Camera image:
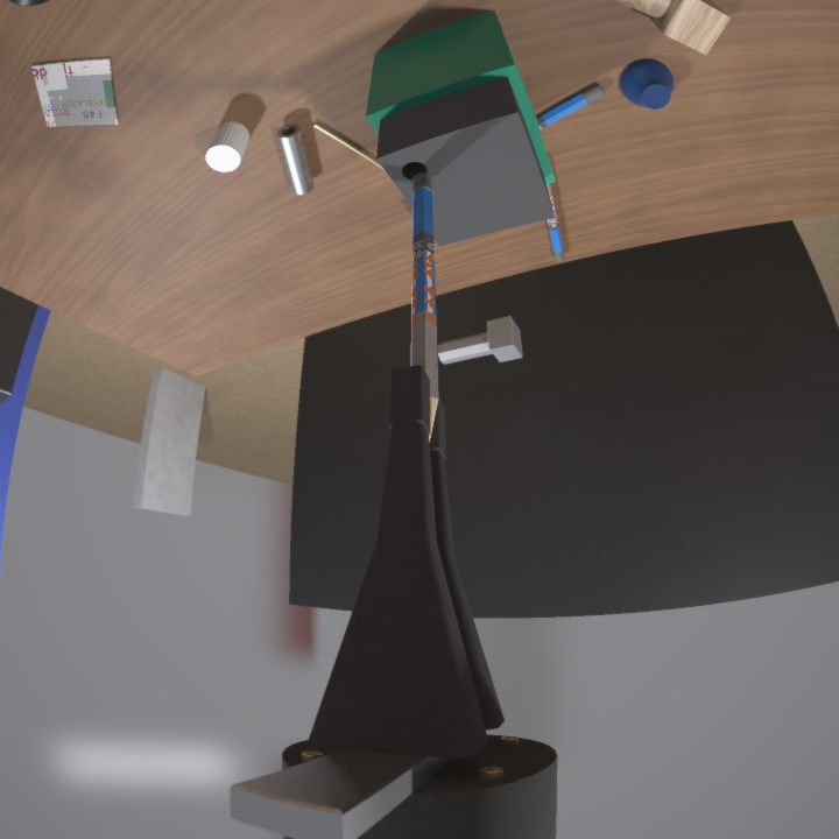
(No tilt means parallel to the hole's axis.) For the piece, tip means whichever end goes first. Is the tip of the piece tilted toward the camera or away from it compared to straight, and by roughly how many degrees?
Away from the camera, 10°

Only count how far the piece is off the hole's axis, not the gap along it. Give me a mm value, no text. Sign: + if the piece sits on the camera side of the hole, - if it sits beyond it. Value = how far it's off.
-3

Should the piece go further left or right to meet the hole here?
left

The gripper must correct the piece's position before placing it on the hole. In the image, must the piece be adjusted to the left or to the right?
To the left

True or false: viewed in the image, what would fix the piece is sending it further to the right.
False
